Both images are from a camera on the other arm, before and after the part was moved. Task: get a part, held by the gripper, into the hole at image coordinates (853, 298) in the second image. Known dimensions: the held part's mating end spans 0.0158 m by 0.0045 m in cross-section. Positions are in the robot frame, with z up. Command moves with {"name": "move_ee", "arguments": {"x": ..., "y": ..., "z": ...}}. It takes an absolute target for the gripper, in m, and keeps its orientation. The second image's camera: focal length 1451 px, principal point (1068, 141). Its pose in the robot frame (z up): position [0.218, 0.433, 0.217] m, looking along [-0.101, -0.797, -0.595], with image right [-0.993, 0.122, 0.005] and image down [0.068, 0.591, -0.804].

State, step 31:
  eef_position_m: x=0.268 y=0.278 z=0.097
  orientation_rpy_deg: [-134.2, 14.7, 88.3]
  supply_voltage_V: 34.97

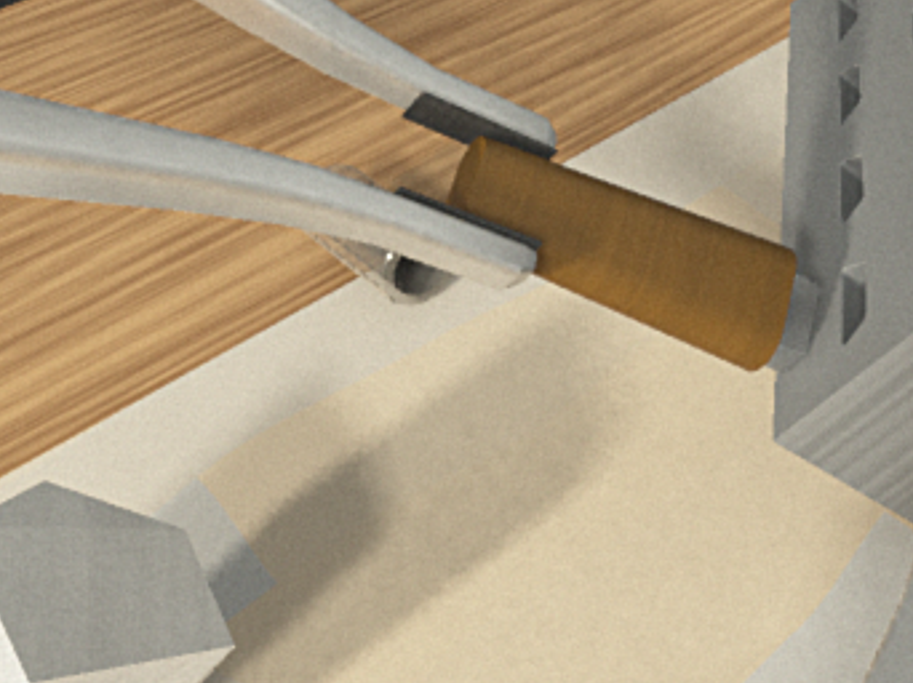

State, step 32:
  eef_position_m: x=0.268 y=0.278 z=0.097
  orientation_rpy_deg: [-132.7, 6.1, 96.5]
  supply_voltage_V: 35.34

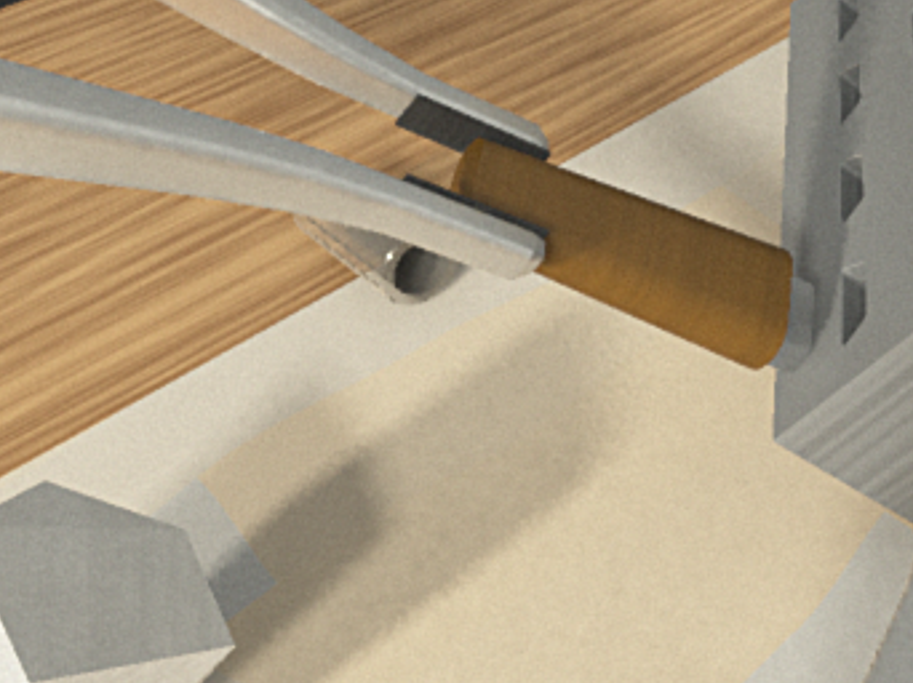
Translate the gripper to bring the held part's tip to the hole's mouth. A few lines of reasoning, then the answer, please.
Now at x=0.268 y=0.278 z=0.097
Move by x=-0.008 y=0.001 z=0.005
x: 0.268 - 0.008 = 0.260
y: 0.278 + 0.001 = 0.279
z: 0.097 + 0.005 = 0.102
Answer: {"name": "move_ee", "arguments": {"x": 0.260, "y": 0.279, "z": 0.102}}
